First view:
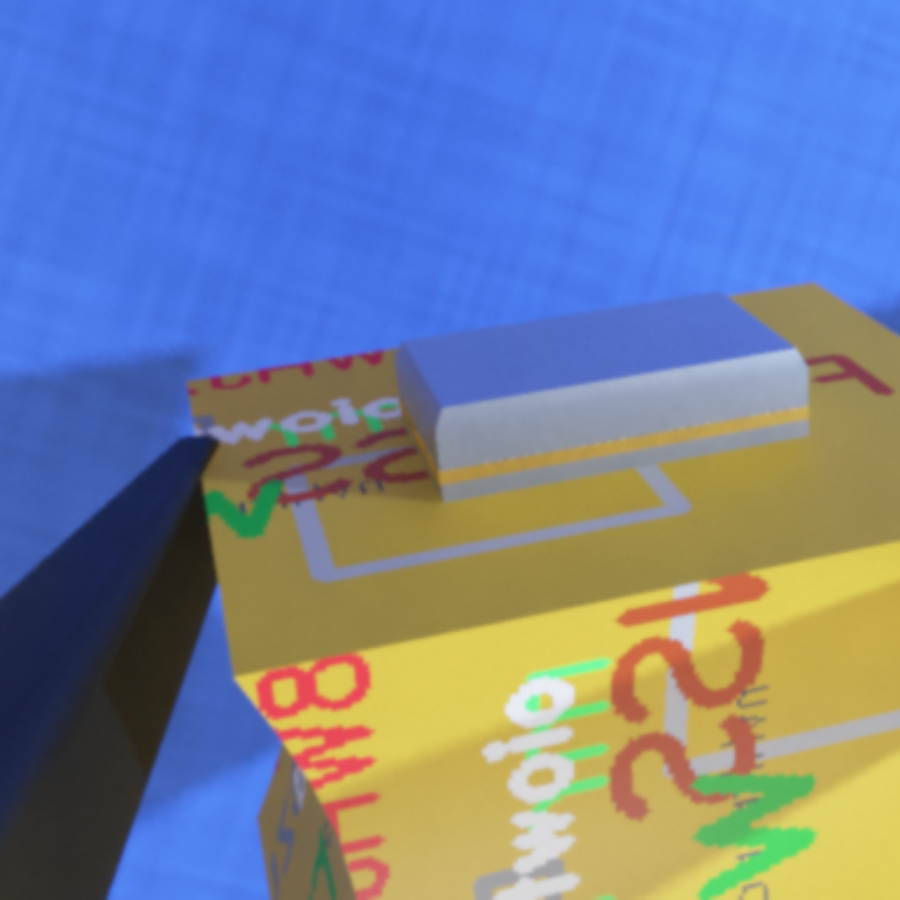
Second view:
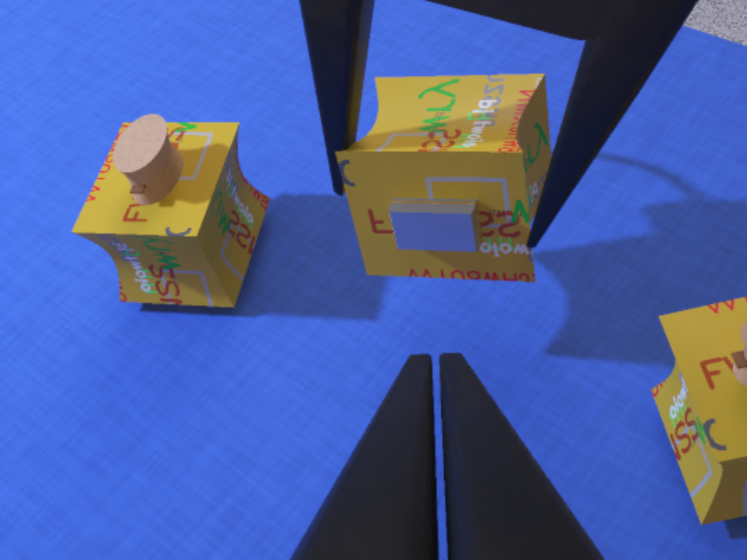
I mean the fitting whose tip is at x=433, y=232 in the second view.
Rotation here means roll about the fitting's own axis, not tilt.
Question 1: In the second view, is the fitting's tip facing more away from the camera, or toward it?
Toward

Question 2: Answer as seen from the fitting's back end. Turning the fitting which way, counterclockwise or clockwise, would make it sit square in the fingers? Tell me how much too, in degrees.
17° counterclockwise

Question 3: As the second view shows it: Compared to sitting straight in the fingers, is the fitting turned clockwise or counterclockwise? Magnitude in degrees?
17° counterclockwise

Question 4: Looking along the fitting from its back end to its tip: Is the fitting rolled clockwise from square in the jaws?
Yes
